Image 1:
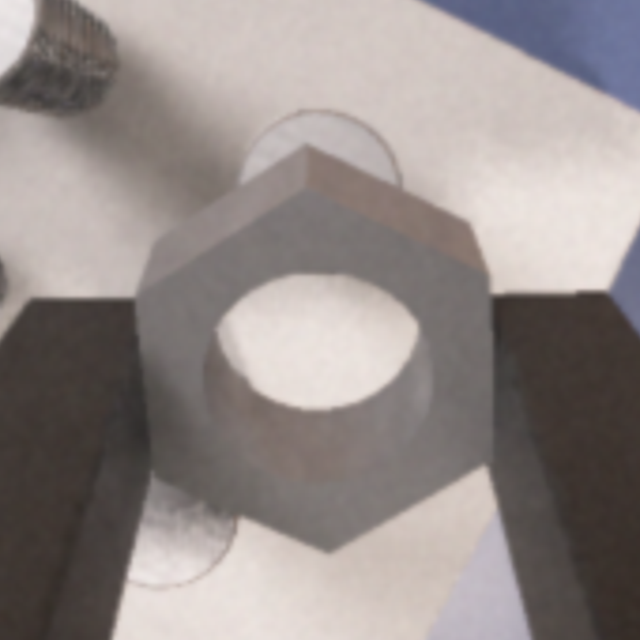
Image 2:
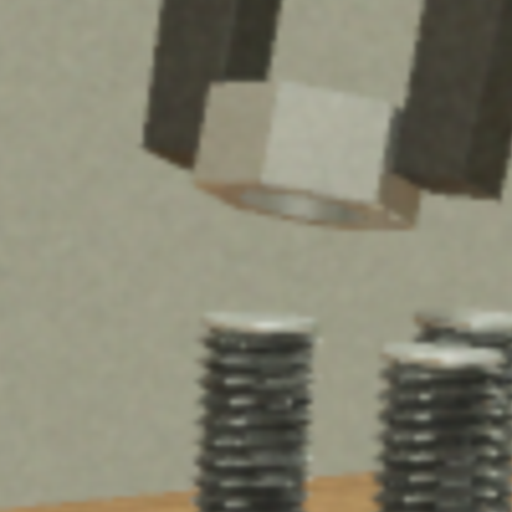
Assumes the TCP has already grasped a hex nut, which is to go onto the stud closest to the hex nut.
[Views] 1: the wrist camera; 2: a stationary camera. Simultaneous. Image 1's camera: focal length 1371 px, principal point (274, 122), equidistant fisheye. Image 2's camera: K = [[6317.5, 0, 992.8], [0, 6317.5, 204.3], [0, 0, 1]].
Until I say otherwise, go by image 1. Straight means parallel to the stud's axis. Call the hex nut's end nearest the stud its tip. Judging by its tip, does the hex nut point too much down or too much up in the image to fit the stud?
up
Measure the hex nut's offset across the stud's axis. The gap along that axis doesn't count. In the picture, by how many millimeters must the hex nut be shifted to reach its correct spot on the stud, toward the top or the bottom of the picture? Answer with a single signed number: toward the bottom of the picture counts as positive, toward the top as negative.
-7.5 mm
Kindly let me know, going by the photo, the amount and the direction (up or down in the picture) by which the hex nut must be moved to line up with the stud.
Up, 7.5 mm
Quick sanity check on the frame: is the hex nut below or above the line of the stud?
Below
